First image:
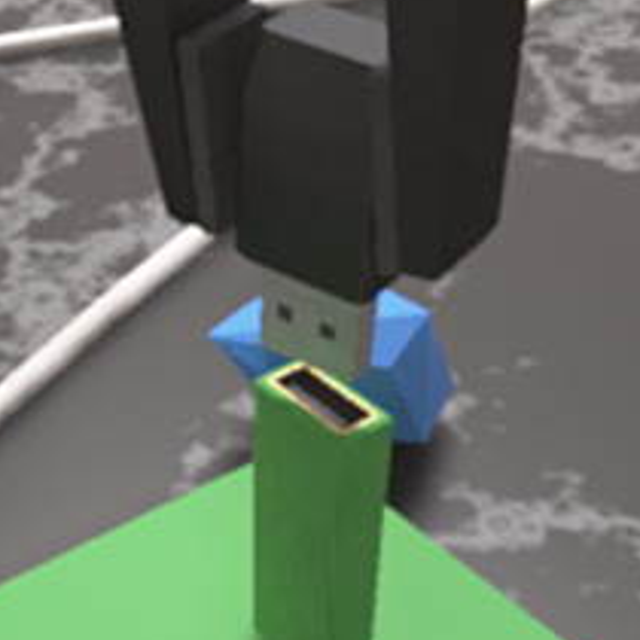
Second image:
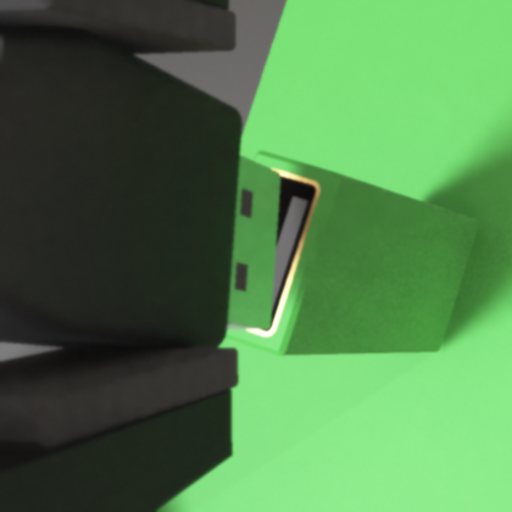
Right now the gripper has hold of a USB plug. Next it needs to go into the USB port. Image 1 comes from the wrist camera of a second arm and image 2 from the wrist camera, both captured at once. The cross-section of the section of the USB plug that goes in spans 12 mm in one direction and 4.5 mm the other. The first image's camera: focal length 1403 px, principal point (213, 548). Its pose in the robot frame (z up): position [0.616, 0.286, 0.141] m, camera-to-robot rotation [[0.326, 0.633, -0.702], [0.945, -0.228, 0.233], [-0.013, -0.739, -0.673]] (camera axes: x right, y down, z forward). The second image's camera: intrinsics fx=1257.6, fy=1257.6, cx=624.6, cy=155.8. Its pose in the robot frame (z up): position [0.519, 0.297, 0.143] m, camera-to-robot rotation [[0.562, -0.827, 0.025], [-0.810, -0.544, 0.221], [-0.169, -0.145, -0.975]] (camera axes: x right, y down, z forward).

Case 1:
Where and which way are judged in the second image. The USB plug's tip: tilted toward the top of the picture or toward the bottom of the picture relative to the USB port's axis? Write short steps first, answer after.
Tip at (249, 250)
20 mm back along its center line: (104, 208)
If it were straight, that would be at (96, 226)
The difference has a component of 18.6 px toward the top of the picture
At about 16.68 px/mm, that's 18.6 / 16.68 = 1.1 mm
Its back end leans asin(1.1 / 20) = 3° that way, so its tip points toward the bottom of the picture
Answer: Down

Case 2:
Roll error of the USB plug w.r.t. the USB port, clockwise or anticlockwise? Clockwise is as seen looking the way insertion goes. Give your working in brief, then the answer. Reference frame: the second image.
Across its tip, its midline runs from (243, 329) to (254, 172)
Matched to the USB port, that would run from (221, 326) to (275, 175)
So it's rolled about 17° anticlockwise
Answer: Anticlockwise

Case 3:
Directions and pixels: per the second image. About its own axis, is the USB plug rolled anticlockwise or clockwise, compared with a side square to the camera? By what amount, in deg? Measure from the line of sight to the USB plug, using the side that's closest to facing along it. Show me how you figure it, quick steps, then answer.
Across its tip, its midline runs from (243, 329) to (254, 172)
Square to the camera, that would run from (223, 326) to (273, 174)
So it's rolled about 15° anticlockwise
Answer: 15° anticlockwise

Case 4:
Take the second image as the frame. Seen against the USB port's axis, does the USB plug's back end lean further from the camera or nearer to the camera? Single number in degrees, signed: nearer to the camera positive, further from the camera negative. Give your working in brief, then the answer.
If it were straight, the USB plug would be seen about 27° from end-on
It's seen about 26° from end-on
Its back end leans 27 - 26 = 1° nearer to the camera, so its tip points further from the camera
Answer: +1

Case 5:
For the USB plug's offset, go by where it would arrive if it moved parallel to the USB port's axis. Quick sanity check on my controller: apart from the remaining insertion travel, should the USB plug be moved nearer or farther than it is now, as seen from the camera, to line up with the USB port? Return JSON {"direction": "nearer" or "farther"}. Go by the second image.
{"direction": "farther"}

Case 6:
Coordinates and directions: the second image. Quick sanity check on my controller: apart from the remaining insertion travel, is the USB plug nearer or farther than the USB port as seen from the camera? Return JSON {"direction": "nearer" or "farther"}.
{"direction": "nearer"}
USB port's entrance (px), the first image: (322, 397)
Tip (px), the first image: (314, 355)
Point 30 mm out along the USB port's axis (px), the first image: (334, 148)
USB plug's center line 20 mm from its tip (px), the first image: (327, 192)
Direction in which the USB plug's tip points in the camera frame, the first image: [-0.02, 0.71, 0.71]
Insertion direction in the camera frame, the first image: [0.01, 0.74, 0.67]
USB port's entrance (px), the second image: (267, 251)
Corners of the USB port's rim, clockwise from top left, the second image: (265, 170), (318, 186), (270, 333), (217, 316)
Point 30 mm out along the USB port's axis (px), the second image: (36, 214)
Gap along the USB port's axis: 6.4 mm
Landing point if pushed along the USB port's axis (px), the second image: (285, 255)
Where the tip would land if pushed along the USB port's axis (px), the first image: (312, 403)

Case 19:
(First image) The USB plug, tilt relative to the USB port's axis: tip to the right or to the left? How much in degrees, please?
2° left

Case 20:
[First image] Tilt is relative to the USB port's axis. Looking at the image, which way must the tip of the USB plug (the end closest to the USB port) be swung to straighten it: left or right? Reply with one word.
right
